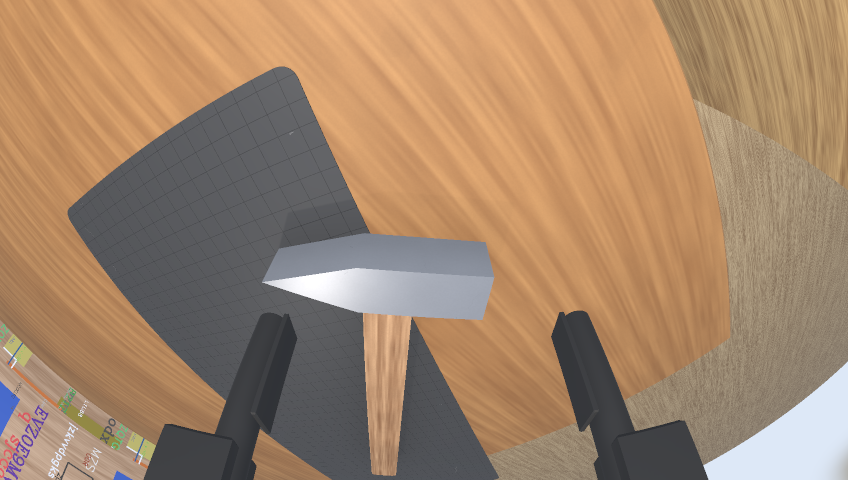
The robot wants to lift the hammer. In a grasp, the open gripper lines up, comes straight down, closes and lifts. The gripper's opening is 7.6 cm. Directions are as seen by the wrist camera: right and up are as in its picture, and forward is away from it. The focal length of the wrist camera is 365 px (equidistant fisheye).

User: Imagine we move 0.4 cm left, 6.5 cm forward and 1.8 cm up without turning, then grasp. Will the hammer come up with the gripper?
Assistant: No.

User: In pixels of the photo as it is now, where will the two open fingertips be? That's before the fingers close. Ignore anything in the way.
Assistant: (333, 255) and (498, 254)
